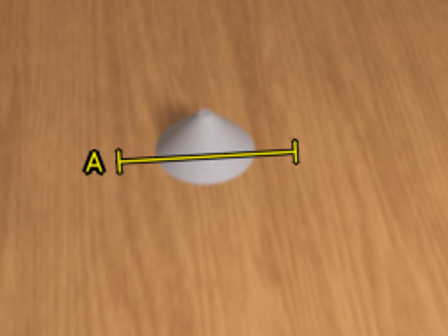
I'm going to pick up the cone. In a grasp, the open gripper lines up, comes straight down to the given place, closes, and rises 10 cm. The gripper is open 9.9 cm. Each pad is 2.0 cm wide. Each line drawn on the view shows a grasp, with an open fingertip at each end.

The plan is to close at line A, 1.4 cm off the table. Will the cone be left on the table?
Yes
